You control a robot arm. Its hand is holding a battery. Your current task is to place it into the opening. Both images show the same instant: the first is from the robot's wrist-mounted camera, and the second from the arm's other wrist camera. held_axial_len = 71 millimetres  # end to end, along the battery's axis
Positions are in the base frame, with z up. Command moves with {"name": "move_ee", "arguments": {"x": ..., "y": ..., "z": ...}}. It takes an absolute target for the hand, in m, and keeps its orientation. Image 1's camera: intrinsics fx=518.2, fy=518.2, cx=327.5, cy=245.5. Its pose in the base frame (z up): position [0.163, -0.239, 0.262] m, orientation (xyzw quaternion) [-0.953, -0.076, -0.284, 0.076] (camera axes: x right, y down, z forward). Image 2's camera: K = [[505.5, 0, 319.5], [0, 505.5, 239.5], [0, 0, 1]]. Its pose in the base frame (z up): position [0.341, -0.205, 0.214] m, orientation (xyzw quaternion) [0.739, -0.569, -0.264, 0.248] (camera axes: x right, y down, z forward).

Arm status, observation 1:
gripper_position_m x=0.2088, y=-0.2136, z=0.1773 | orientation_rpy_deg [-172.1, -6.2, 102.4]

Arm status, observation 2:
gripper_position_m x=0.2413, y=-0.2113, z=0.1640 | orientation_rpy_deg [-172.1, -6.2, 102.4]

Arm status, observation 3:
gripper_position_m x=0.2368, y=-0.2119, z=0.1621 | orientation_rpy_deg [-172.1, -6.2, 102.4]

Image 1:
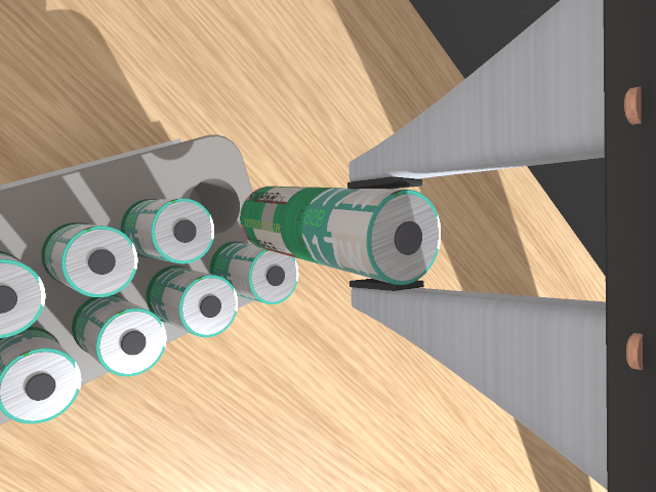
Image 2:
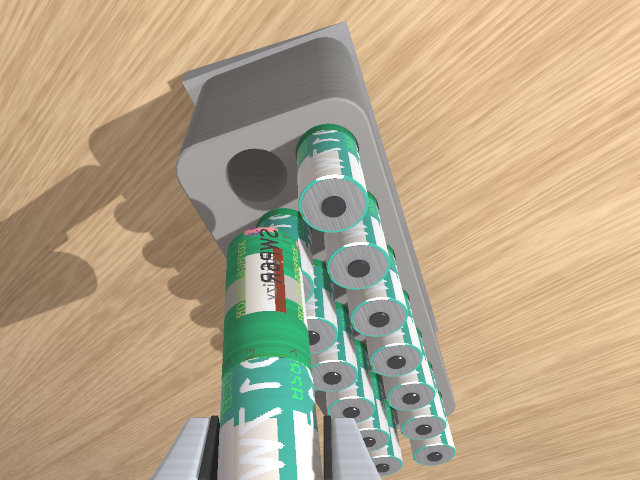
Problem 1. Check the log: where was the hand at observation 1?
x=0.2088, y=-0.2136, z=0.1773
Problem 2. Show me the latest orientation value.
[-172.1, -6.2, 102.4]
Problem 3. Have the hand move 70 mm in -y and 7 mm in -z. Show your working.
Now at x=0.2368, y=-0.2119, z=0.1621
Move by x=0.0000, y=-0.0700, z=-0.0070
x: 0.2368 + 0.0000 = 0.2368
y: -0.2119 - 0.0700 = -0.2819
z: 0.1621 - 0.0070 = 0.1551
So: {"name": "move_ee", "arguments": {"x": 0.2368, "y": -0.2819, "z": 0.1551}}
